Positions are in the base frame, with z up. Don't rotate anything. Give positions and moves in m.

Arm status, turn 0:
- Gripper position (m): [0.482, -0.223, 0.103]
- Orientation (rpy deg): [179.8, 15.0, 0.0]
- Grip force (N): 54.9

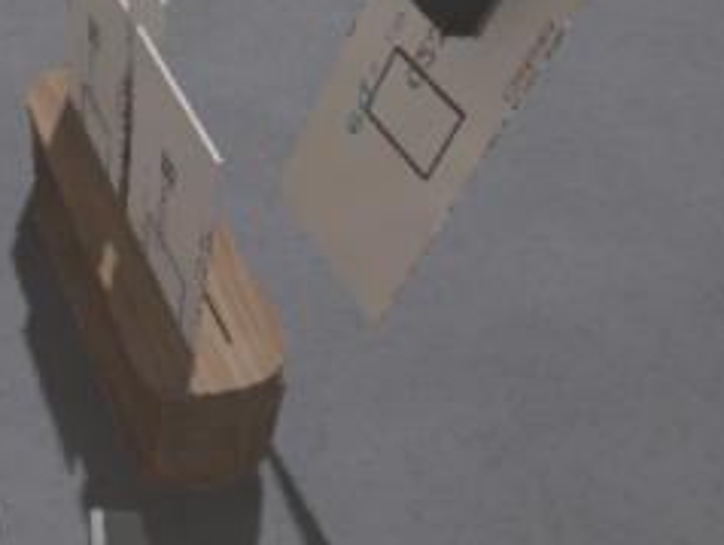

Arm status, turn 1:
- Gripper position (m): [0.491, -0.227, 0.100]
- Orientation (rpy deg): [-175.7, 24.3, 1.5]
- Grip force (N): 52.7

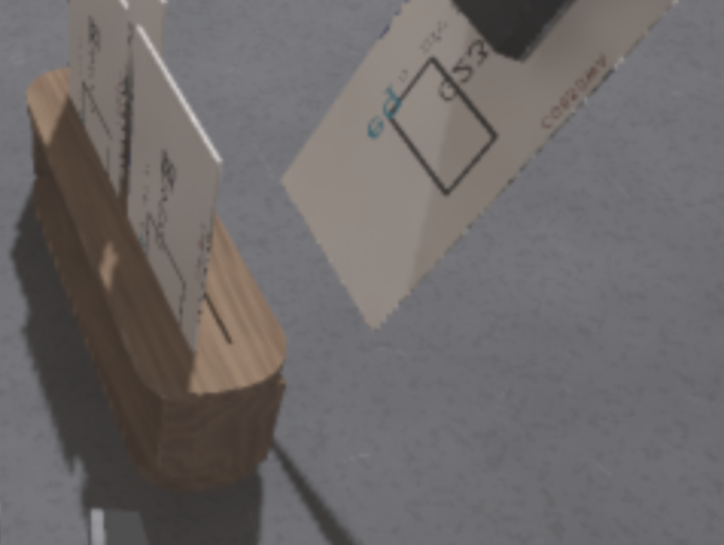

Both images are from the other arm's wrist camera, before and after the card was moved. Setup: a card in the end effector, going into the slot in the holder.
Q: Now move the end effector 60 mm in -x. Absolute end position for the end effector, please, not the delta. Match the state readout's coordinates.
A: [0.431, -0.227, 0.100]
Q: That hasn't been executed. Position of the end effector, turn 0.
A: [0.482, -0.223, 0.103]
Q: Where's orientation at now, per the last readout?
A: [-175.7, 24.3, 1.5]
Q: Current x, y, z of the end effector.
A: [0.491, -0.227, 0.100]
